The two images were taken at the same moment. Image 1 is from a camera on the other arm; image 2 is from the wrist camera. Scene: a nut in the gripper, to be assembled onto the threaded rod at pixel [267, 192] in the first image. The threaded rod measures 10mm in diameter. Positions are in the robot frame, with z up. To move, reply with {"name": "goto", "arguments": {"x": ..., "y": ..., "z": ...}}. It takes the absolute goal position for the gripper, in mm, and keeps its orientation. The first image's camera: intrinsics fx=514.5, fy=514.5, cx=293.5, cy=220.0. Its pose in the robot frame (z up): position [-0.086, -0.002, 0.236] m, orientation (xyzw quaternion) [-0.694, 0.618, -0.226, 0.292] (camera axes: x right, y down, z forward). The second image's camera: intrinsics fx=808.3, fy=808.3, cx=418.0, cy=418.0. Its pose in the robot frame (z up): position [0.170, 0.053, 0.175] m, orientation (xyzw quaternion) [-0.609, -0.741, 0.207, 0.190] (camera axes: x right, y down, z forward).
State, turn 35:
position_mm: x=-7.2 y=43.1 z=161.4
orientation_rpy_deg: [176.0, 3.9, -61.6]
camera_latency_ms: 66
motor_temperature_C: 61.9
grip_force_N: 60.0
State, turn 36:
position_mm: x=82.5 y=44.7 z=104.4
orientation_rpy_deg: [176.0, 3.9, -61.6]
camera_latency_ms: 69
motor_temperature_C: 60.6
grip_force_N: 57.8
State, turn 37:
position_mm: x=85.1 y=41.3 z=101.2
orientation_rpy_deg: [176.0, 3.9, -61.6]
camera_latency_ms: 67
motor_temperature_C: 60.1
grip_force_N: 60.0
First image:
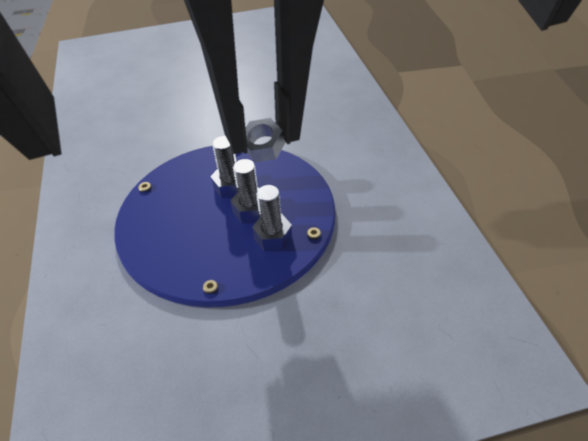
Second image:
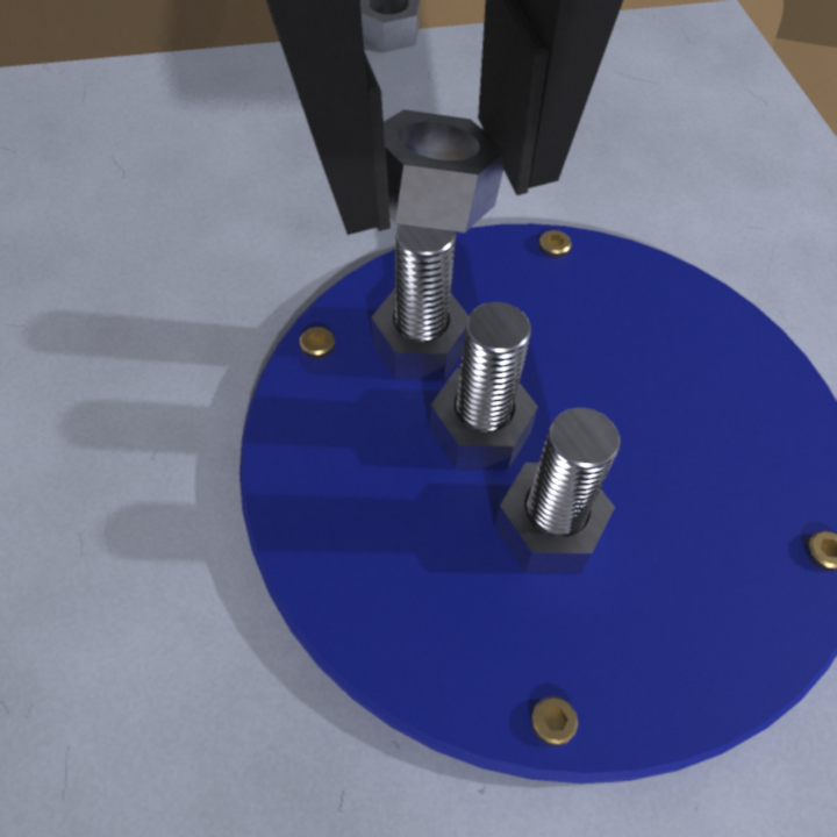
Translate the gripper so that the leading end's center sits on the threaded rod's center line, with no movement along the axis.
{"name": "goto", "arguments": {"x": 74.2, "y": 39.5, "z": 101.2}}
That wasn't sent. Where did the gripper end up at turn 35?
x=-7.2 y=43.1 z=161.4
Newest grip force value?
60.0 N
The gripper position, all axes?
x=85.1 y=41.3 z=101.2
